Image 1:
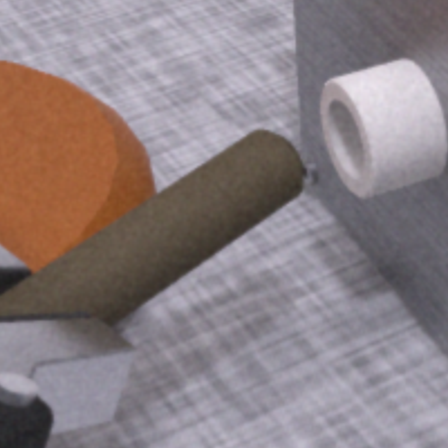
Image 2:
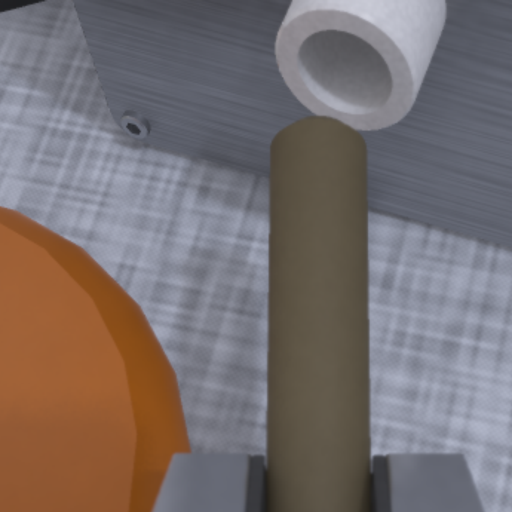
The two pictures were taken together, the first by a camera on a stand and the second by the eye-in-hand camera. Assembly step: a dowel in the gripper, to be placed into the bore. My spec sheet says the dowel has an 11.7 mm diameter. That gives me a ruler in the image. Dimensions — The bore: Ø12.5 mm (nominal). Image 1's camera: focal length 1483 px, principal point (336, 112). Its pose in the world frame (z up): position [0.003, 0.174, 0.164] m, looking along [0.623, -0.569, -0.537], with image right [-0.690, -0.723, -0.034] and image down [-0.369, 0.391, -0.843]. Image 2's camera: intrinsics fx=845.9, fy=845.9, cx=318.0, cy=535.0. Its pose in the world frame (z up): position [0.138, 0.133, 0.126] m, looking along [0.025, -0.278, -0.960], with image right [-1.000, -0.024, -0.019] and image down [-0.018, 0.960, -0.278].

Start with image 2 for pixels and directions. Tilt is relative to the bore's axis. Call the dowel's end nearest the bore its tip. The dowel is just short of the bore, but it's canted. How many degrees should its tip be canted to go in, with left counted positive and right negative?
-20°
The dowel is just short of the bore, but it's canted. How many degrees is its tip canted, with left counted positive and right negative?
+20°
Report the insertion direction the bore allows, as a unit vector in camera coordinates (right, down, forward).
[0.33, -0.91, 0.26]
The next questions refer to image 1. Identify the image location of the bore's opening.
(345, 139)
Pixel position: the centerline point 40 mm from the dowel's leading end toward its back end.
(68, 303)
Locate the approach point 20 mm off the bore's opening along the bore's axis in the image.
(221, 175)
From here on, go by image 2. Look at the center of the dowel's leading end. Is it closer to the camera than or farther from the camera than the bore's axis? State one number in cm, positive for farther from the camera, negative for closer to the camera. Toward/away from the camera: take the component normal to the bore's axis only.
-0.01
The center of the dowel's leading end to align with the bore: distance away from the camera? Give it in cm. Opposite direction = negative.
0.01
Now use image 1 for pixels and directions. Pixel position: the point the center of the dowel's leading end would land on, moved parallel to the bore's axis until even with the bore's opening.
(346, 139)
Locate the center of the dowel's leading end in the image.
(285, 157)
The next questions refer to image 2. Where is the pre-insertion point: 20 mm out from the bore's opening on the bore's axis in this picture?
(289, 204)
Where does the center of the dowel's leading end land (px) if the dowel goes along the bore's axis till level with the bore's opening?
(345, 74)
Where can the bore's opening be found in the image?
(344, 74)
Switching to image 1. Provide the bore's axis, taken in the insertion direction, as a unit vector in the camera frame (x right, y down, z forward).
[0.90, -0.26, 0.35]
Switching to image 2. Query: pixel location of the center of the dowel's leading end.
(318, 137)
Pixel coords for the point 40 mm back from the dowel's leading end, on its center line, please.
(318, 455)
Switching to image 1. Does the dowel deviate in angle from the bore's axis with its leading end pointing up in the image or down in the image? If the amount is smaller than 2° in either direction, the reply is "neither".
Up
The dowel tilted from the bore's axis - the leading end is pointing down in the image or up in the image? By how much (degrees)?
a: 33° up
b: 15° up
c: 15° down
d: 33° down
b
